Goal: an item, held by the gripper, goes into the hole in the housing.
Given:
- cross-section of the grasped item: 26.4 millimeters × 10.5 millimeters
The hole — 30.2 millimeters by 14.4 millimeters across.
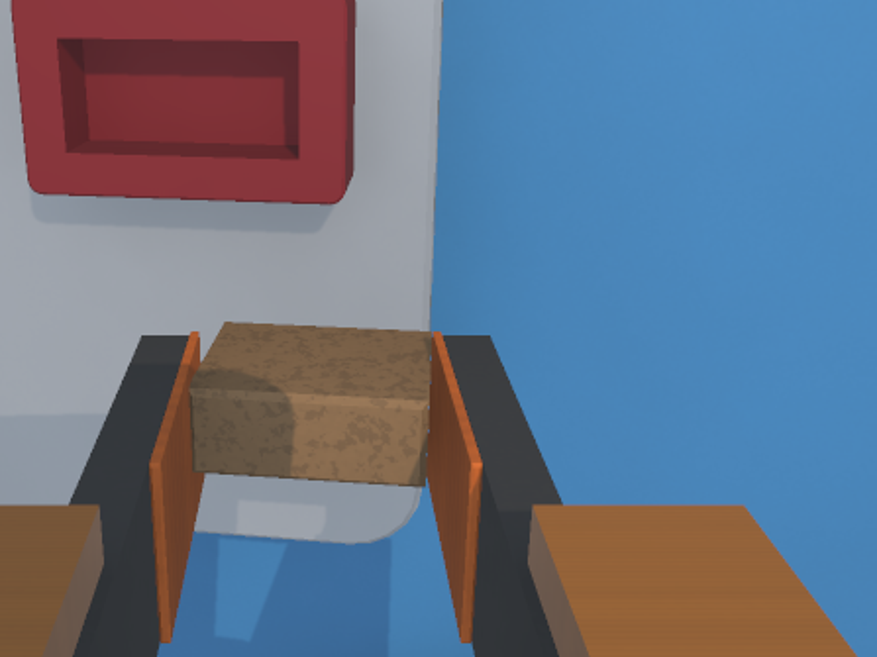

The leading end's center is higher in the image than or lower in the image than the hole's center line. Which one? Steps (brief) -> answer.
Leading end at (327, 362), hole at (178, 99)
Gap along the axis ≈ 3.5 mm
Pushed straight in, it lands at (331, 351)
Its miss has a component of 246.3 px down in the image
Scale that way ≈ 7.5 px/mm
Offset = 246.3 / 7.5 = 32.8 mm
Answer: lower
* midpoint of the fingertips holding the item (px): (315, 404)
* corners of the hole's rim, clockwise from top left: (56, 38), (298, 41), (299, 159), (66, 153)
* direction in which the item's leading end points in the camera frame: [0.12, -0.32, 0.94]
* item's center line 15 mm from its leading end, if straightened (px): (311, 415)
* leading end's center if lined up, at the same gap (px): (170, 103)
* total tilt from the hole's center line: 1 deg
